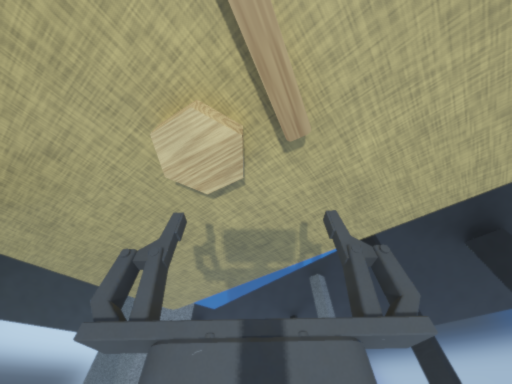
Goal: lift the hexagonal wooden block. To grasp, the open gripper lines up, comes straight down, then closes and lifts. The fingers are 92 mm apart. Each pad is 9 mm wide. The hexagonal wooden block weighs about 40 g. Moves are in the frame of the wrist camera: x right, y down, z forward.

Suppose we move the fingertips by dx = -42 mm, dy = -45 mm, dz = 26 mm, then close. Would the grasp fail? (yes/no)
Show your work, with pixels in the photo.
Open fingertips: (144, 156) and (259, 155)
Their height above the table: 14 mm
Way in: clear.
The fingers overlap it by 4 mm from their tips.
Width at the pads: 65 mm
Once gripped, the pads press on it head-on.
Weight: about 40 g
Center of mass: (202, 152), 1 mm horizontally from the middle of where it's gripped
The pads can hold that.
Answer: no
